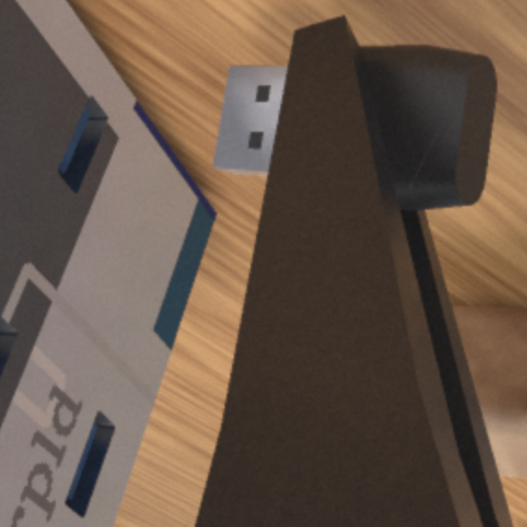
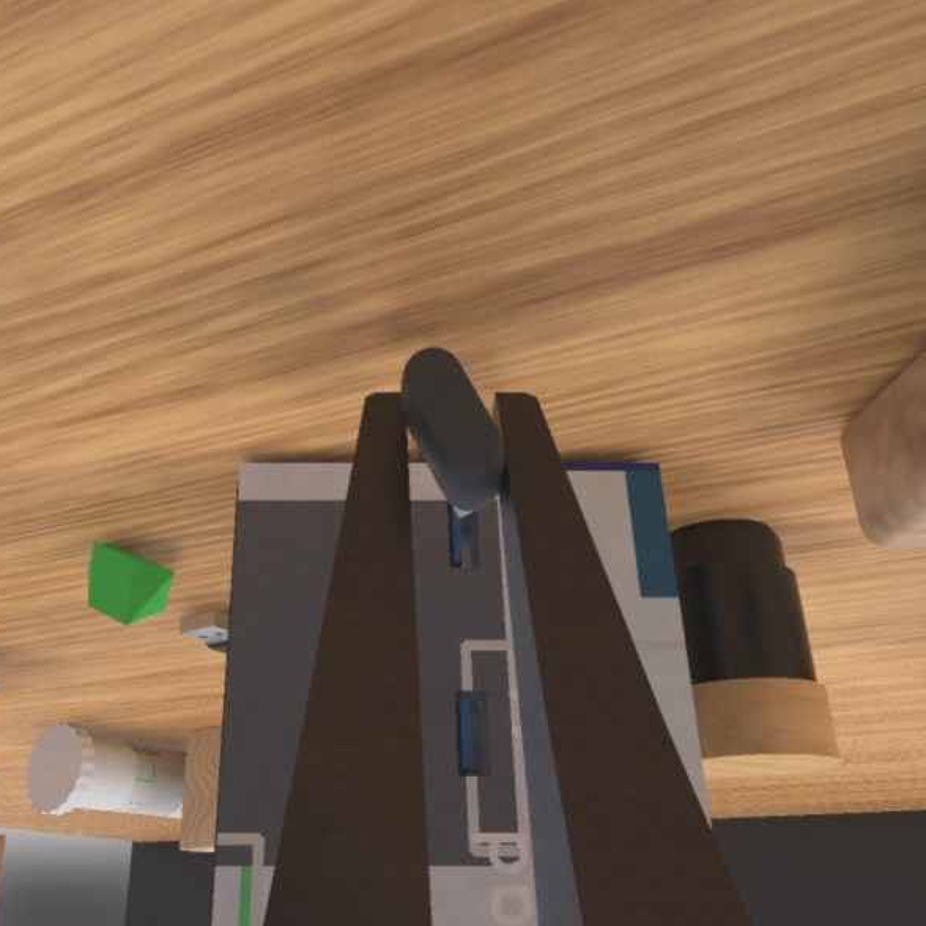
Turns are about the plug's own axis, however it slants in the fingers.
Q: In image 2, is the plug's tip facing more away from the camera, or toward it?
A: Away

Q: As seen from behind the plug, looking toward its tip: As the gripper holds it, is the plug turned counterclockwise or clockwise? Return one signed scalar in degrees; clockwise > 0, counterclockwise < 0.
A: -27
